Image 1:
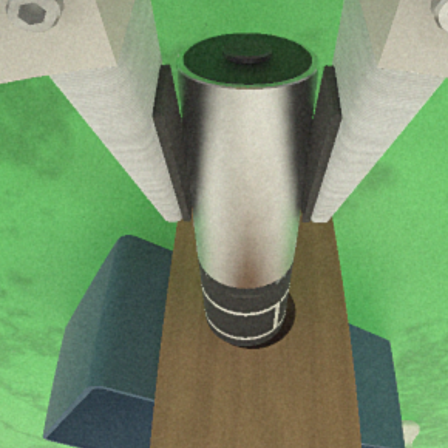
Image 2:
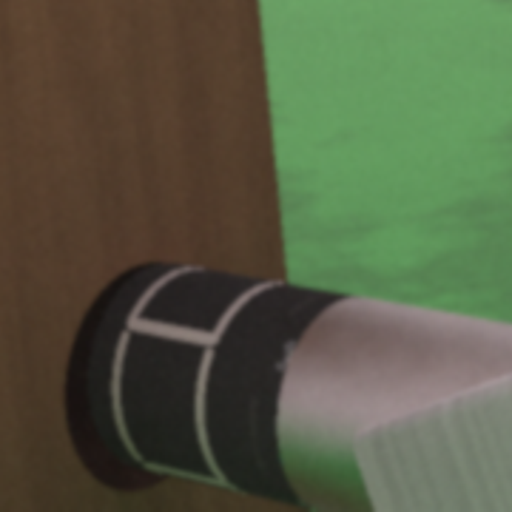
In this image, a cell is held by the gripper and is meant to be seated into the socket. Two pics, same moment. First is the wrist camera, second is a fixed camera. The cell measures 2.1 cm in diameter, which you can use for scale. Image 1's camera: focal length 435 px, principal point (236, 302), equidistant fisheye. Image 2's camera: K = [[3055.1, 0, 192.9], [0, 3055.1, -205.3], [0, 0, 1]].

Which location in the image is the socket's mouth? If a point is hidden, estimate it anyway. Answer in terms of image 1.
(251, 309)

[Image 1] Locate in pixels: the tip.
(245, 311)

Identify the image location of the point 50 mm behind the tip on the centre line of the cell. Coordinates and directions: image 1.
(246, 158)

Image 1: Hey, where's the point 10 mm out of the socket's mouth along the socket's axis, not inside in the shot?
(252, 288)

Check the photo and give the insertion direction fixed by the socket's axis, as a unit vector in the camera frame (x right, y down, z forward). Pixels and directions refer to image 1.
[0.01, 0.55, 0.84]

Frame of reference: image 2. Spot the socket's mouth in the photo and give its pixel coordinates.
(144, 376)

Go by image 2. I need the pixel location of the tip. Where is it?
(156, 364)

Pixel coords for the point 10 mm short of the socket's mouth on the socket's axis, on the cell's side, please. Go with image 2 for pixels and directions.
(217, 391)

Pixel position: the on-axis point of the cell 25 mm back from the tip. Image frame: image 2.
(344, 404)

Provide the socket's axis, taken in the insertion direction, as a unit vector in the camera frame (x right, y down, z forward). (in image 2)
[-0.74, -0.03, 0.67]

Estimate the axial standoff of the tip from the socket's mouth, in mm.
0.2 mm

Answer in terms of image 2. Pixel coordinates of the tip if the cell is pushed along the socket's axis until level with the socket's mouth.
(155, 364)

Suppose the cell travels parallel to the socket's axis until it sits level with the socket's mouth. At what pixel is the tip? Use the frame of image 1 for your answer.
(245, 312)
